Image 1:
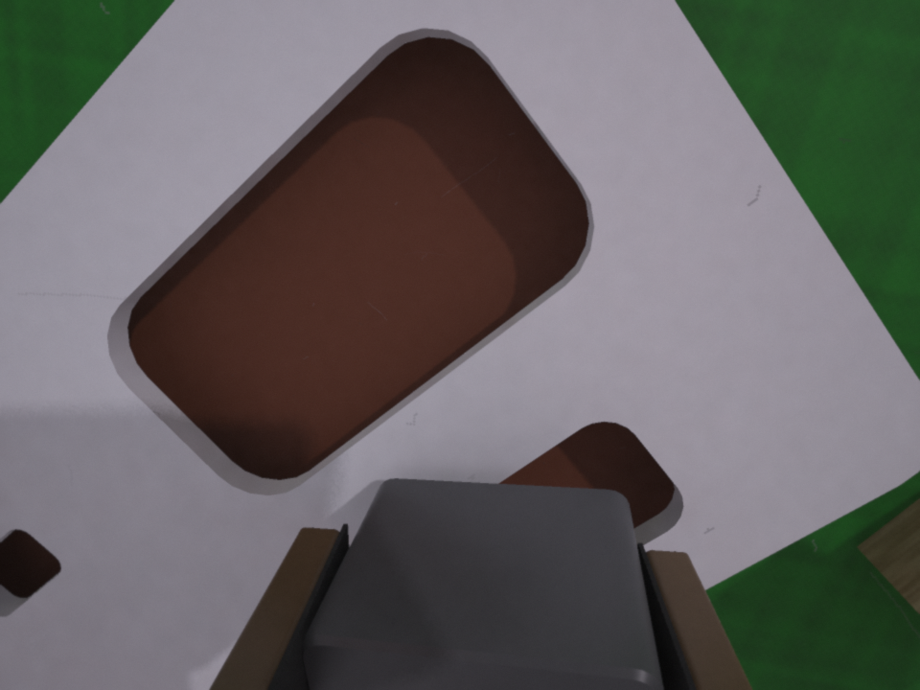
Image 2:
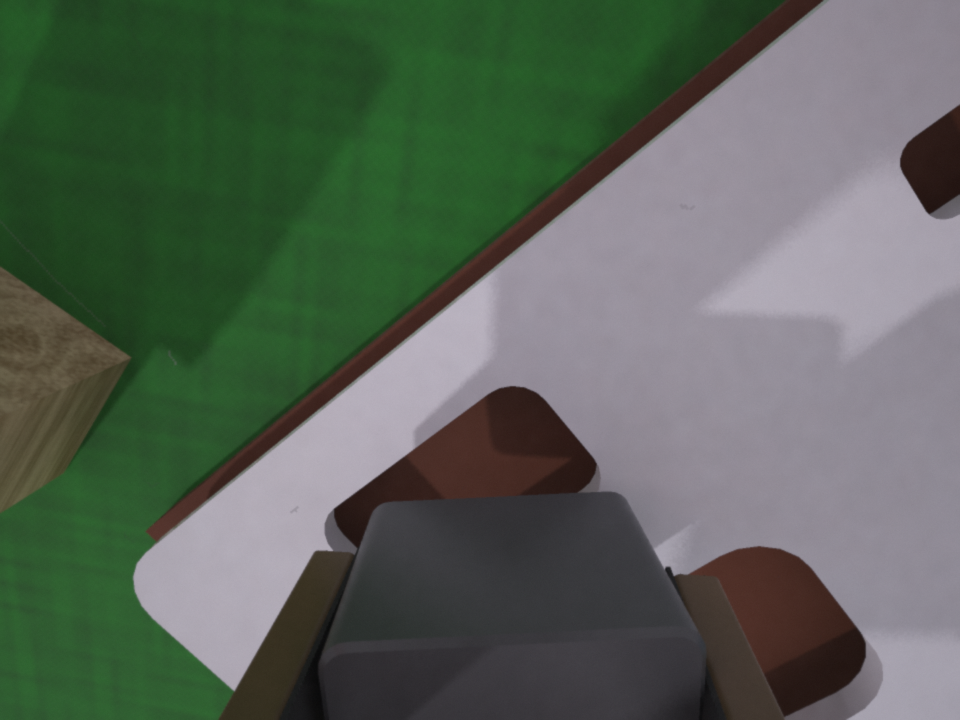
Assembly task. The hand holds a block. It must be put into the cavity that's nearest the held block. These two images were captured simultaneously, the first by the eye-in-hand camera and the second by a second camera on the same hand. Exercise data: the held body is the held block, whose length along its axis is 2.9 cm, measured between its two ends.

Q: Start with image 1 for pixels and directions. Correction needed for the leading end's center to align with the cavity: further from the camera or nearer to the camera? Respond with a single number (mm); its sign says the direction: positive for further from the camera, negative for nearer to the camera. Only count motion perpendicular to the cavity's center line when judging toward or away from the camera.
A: 4

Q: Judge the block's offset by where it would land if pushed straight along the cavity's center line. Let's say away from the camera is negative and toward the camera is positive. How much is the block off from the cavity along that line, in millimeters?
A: +4 mm

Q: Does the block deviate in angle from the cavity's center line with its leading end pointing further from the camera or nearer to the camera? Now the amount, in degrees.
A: 3.7° nearer

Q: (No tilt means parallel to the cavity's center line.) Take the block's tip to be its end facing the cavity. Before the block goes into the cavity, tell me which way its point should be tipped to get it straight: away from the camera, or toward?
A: Away

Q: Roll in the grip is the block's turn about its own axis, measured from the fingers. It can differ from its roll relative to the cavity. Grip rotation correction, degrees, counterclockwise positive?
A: -4.1°

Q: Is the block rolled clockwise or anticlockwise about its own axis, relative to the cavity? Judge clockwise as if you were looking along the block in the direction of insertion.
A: Clockwise

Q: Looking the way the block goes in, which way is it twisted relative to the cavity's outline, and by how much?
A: Clockwise, 36.7°

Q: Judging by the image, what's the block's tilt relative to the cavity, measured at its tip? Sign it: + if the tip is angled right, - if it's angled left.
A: 5.4°

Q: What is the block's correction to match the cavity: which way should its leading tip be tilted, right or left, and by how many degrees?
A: Left, 5.4 degrees
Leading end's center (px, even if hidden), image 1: (500,528)
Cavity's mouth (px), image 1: (543,532)
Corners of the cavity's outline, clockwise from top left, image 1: (399,549), (613,407), (698,513), (485,637)
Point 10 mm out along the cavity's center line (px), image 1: (548,575)
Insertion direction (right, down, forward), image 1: [0.07, -0.30, 0.95]
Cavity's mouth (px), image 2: (457,506)
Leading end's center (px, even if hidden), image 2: (501,548)
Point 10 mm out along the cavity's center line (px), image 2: (448,547)
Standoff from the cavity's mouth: 5 mm
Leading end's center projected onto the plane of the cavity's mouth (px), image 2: (502,529)
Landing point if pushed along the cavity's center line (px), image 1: (500,510)
